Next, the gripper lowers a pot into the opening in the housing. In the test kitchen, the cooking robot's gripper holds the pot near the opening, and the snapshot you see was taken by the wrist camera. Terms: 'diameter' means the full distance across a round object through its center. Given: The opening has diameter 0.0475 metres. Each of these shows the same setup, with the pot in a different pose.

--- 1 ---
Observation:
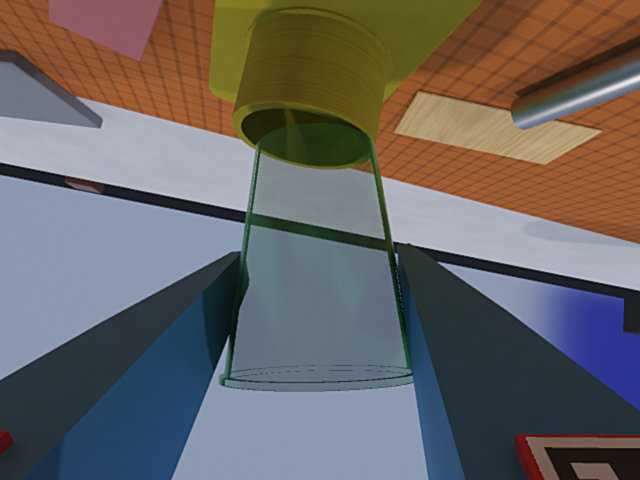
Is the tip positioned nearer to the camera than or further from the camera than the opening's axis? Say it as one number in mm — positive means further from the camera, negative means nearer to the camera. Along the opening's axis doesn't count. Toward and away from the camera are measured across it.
-4.5
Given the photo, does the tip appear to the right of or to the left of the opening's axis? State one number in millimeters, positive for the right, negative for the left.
5.5
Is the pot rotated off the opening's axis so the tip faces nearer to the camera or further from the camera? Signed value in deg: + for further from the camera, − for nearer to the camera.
3

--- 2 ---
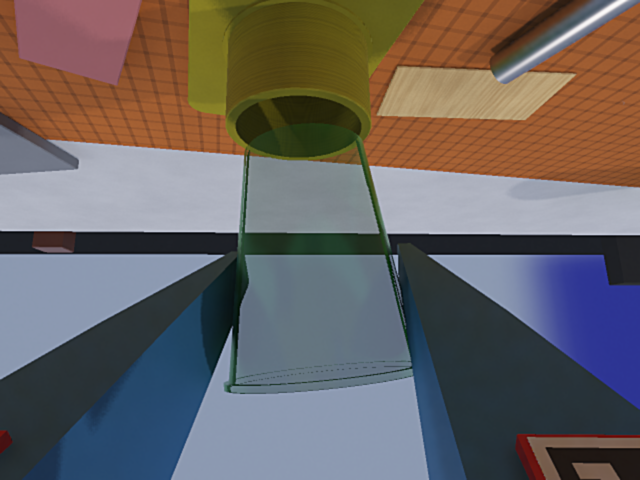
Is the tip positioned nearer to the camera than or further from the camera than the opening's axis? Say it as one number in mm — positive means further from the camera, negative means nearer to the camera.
-2.1
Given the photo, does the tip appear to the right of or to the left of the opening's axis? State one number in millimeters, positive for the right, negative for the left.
1.9
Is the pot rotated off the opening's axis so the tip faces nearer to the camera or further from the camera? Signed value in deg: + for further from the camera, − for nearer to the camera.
1
